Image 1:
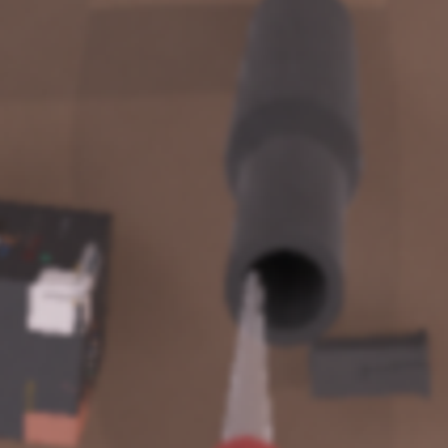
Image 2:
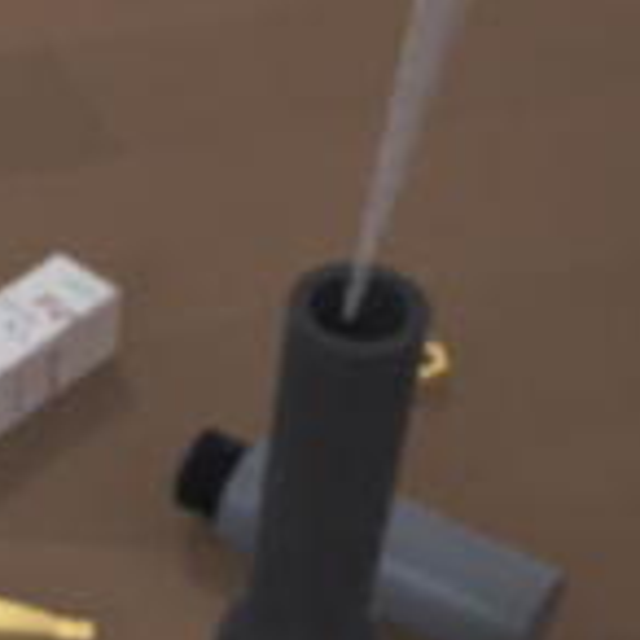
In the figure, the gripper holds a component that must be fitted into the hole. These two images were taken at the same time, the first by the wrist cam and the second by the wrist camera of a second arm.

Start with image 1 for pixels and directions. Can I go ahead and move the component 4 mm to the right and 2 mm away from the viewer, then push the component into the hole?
Not yet. Swing the component's tail end 6° toward the viewer, pivoting on its tip. Then make that move, and slide it straight in.
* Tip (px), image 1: (253, 276)
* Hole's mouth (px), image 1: (284, 290)
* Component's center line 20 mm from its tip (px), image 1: (250, 356)
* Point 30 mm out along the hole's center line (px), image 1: (278, 387)
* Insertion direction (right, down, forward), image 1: [0.02, -0.46, 0.89]
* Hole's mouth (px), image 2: (359, 307)
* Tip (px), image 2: (348, 317)
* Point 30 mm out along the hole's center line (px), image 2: (403, 61)
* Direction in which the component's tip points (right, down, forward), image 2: [-0.11, 0.65, 0.75]
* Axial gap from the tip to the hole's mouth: 2 mm
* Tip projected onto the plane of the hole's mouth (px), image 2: (345, 333)
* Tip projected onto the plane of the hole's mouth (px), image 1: (254, 270)
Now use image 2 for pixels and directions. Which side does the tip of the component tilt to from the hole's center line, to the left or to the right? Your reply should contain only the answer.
Left
